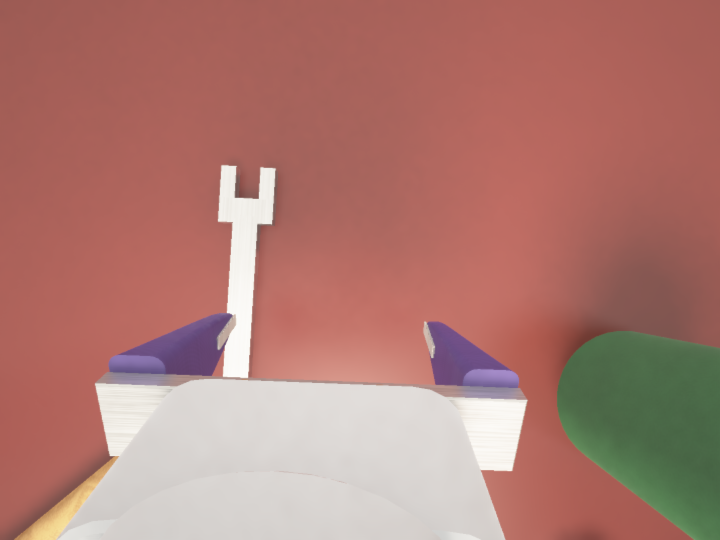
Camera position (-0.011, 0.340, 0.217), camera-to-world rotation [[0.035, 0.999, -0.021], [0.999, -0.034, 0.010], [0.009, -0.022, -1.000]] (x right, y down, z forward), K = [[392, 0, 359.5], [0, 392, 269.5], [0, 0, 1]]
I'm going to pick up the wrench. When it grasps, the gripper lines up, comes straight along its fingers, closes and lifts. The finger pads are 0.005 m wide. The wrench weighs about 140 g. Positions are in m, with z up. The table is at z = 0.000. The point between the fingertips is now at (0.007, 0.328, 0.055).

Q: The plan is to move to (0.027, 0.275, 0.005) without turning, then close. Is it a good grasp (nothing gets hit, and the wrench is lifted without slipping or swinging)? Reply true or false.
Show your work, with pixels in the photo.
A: Open fingertips: (166, 351) and (310, 357)
Their height above the table: 0.005 m
Way in: clear.
The fingers overlap it by 0.004 m from their tips.
Width at the pads: 0.012 m
Once gripped, the pads press on it head-on.
Weight: about 140 g
Center of mass: (242, 299)
The pads can hold that.
Answer: true
